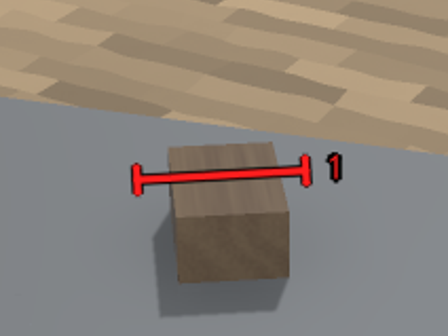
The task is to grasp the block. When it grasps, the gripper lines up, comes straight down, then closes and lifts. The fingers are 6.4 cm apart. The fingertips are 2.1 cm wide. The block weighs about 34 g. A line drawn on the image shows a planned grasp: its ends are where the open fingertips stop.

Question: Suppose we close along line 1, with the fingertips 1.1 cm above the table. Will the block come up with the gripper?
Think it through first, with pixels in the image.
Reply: Open fingertips: (137, 179) and (305, 170)
Way in: clear.
The fingers overlap it by 1.5 cm from their tips.
Width at the pads: 3.8 cm
Once gripped, the pads press on it head-on.
Weight: about 34 g
Center of mass: (226, 210), 2.6 cm horizontally from the middle of where it's gripped
The pads can hold that.
Answer: Yes.
